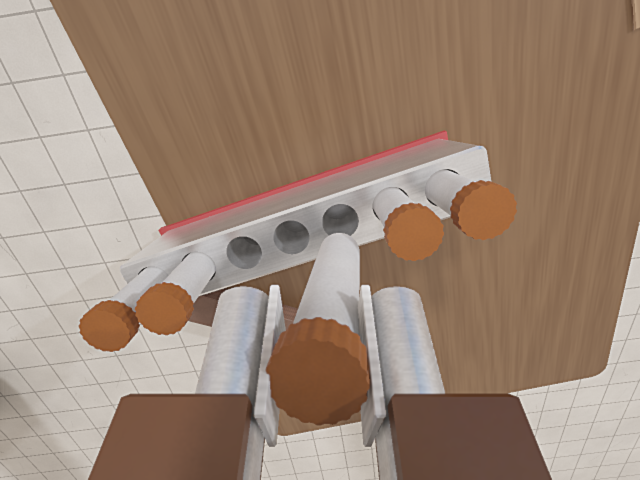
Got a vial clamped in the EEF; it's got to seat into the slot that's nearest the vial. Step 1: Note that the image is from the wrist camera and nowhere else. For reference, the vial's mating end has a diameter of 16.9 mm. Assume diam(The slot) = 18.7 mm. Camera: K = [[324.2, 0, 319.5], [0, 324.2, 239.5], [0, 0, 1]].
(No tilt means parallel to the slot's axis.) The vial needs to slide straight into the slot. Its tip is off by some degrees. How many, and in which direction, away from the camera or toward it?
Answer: 4 degrees, away from the camera.
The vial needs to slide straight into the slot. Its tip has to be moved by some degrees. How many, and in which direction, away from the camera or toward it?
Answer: 4 degrees, toward the camera.
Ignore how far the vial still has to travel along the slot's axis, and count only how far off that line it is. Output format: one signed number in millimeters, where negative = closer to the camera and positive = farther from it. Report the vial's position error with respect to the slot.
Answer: 3.8
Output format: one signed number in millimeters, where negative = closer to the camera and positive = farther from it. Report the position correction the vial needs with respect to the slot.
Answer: -3.8
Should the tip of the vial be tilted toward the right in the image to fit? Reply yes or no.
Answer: no
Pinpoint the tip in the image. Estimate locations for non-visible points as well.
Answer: (339, 251)
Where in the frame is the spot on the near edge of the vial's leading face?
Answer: (336, 234)
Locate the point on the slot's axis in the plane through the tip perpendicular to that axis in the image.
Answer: (344, 242)
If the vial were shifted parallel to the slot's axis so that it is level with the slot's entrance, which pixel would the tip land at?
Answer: (336, 229)
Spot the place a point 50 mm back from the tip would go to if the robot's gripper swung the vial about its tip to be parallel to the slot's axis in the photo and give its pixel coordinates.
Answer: (349, 318)
